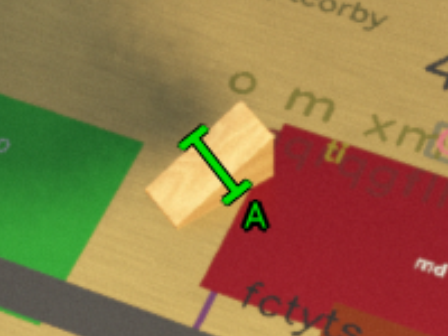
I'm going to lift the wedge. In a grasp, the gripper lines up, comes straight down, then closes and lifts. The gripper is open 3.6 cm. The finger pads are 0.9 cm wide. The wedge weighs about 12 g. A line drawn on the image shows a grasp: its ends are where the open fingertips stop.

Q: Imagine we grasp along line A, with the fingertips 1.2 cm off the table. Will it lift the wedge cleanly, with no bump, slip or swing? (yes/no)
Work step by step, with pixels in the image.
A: Open fingertips: [193, 137] and [236, 192]
Way in: clear.
The fingers overlap it by 0.8 cm from their tips.
Width at the pads: 2.4 cm
Once gripped, the pads press on it head-on.
Weight: about 12 g
Center of mass: [222, 163], 0.4 cm horizontally from the middle of where it's gripped
The pads can hold that.
Answer: yes
